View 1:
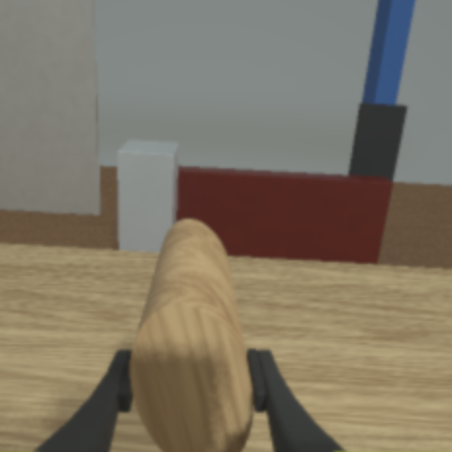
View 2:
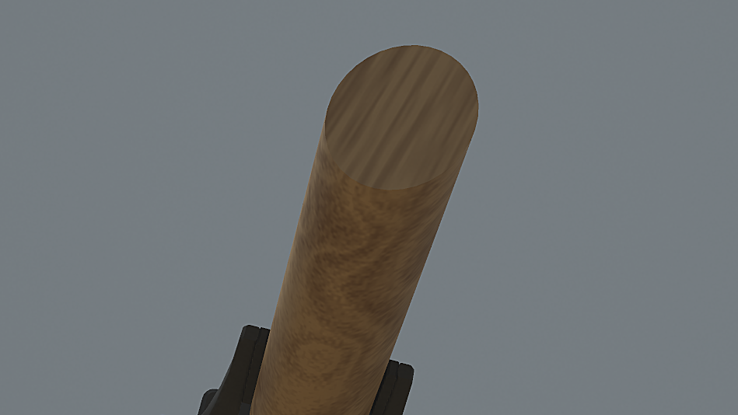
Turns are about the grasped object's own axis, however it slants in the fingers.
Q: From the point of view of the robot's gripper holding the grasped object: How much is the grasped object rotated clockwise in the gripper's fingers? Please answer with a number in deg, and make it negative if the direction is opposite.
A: -13

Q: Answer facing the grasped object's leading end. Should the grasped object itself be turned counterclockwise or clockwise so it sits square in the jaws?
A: Counterclockwise
